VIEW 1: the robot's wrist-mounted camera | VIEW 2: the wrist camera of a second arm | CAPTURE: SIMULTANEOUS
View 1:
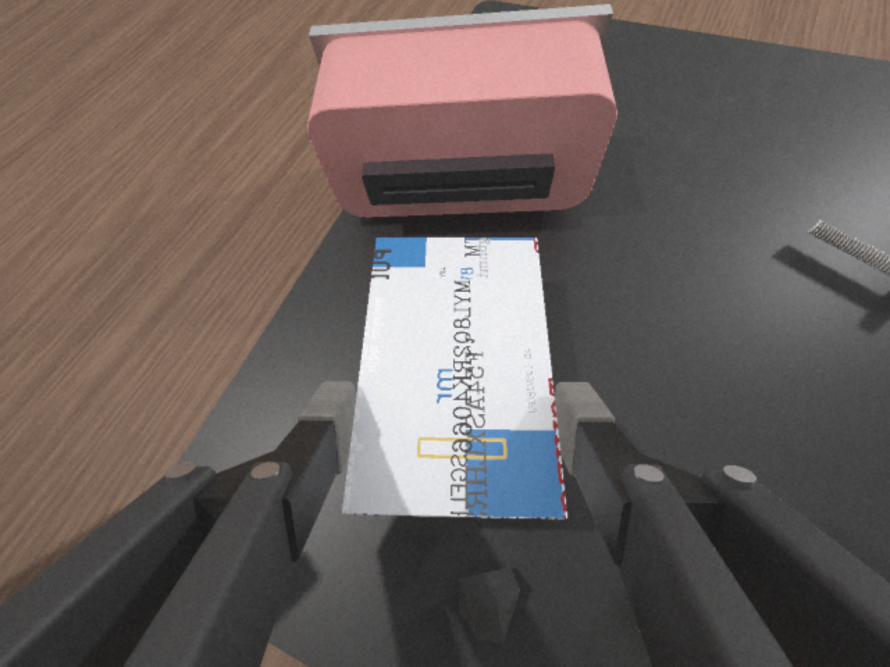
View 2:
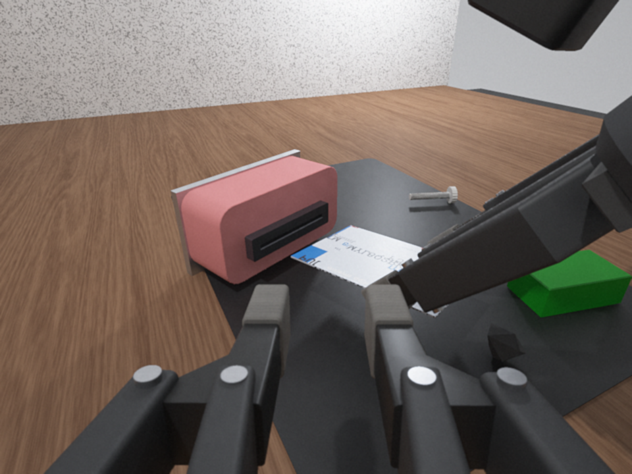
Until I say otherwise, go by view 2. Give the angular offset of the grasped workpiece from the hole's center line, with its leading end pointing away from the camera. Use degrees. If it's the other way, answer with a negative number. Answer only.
+2
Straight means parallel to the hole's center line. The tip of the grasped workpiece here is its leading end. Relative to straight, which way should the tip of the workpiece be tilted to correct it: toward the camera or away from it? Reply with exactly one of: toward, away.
toward
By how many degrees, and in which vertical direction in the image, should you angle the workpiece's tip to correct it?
2° up
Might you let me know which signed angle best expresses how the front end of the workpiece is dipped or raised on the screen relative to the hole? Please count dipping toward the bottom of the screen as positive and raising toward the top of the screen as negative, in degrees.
+2°
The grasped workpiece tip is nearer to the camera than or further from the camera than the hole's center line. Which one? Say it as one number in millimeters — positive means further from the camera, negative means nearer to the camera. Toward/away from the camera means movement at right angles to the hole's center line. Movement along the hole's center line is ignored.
-1
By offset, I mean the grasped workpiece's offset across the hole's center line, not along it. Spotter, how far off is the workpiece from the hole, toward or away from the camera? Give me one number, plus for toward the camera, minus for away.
+1 mm
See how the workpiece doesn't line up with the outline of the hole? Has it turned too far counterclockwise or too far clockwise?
clockwise
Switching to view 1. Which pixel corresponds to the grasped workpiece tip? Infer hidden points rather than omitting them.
(456, 238)
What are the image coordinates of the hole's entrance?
(457, 187)
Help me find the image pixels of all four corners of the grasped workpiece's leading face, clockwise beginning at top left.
(380, 237), (532, 237), (532, 238), (381, 238)
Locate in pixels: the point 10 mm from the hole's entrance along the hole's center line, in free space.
(457, 208)
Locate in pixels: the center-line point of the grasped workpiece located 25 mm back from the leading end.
(455, 300)
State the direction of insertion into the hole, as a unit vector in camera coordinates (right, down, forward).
[0.01, -0.91, 0.41]
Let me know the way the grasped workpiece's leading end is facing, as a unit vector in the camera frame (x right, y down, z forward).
[0.02, -0.89, 0.46]
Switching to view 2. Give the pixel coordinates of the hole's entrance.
(293, 230)
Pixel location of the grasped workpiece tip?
(322, 240)
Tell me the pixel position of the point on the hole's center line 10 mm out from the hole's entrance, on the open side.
(305, 235)
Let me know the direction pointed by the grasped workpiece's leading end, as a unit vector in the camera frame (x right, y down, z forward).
[-0.75, -0.27, 0.61]
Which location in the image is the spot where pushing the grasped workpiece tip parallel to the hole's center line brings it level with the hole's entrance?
(293, 227)
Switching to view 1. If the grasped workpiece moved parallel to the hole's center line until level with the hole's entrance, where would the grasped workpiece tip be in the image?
(456, 183)
